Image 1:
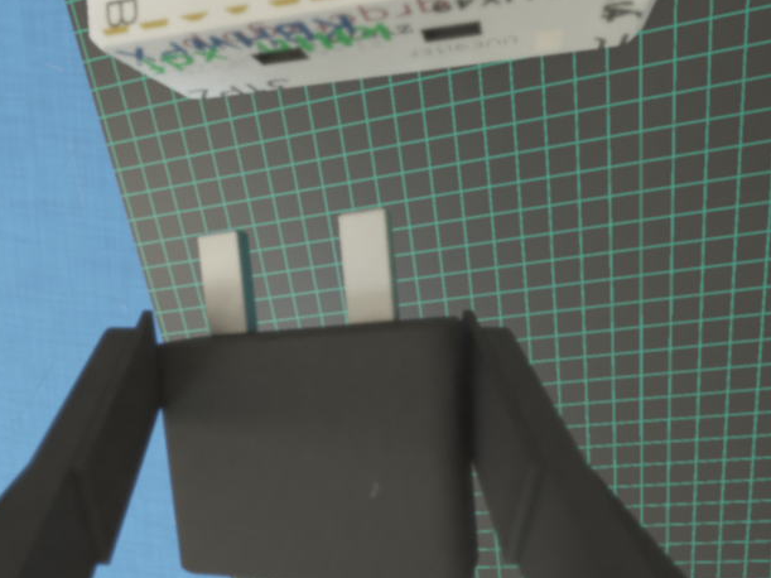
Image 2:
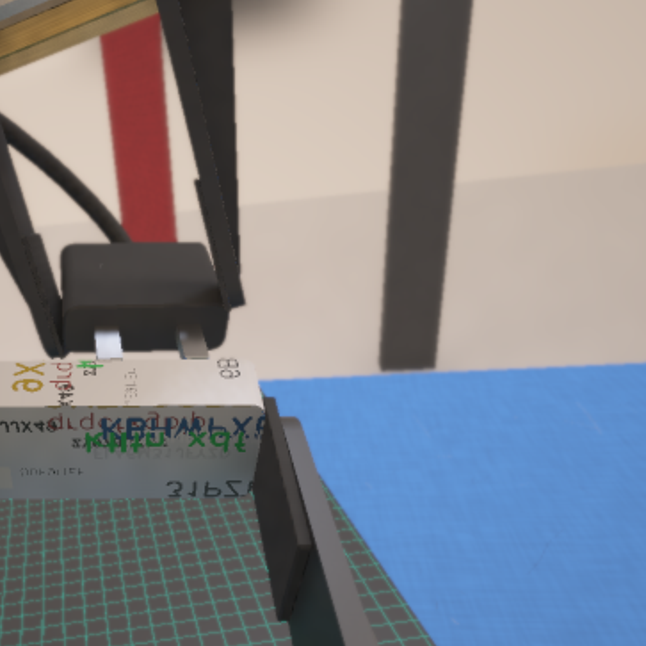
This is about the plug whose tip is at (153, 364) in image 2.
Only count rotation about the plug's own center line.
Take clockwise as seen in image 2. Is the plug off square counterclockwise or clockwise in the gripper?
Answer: clockwise
